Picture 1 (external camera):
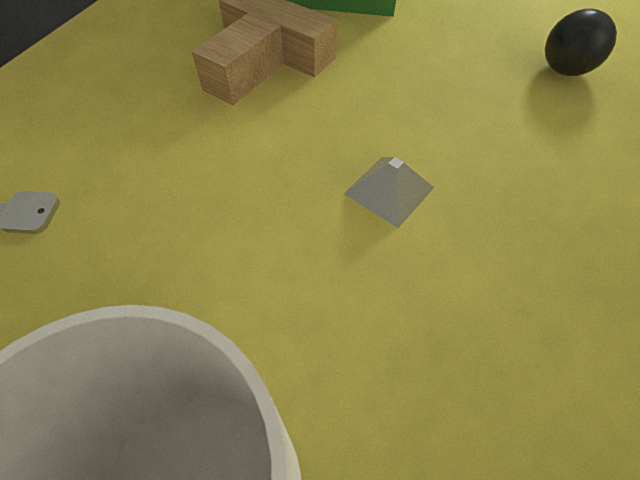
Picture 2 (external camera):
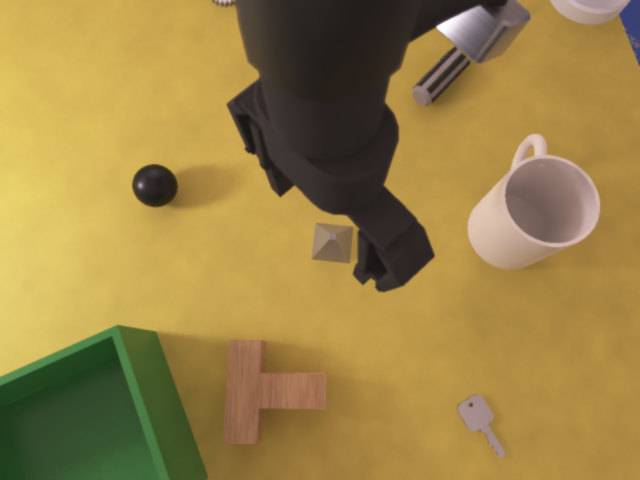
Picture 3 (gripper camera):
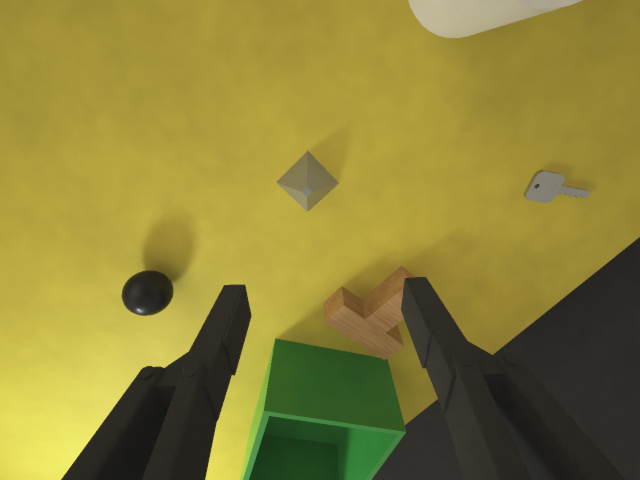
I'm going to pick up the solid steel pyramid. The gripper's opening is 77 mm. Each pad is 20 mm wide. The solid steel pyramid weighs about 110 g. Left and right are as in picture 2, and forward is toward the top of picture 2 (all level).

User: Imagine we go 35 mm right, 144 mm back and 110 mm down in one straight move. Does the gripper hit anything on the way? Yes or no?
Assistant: Yes
